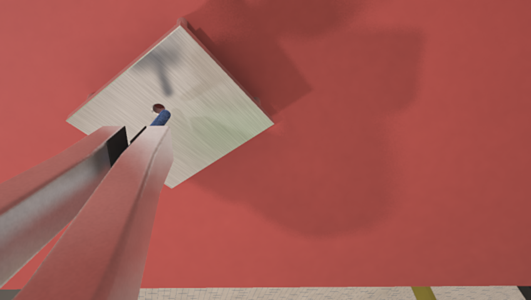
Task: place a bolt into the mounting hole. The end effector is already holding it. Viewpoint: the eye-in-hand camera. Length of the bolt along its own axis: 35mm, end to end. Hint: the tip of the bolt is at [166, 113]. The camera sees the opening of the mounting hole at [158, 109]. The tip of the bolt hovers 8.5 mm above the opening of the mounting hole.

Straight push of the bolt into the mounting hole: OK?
Not yet. Tilt the bolt's back end 17° right and 3° to the far side, pivoting on its tip. Shift the bolt 3.6 mm left and 4.7 mm to the far side. Then slide it straight in.
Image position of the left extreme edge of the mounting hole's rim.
[152, 108]
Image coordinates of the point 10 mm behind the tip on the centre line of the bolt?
[157, 124]
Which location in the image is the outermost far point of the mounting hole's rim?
[158, 114]
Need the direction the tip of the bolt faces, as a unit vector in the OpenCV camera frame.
[0.15, -0.57, 0.81]
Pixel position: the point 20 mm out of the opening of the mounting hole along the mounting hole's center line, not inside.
[154, 136]
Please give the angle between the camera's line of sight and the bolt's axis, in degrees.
38
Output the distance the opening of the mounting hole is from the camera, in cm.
17.8 cm
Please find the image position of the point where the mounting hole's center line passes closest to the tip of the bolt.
[157, 120]
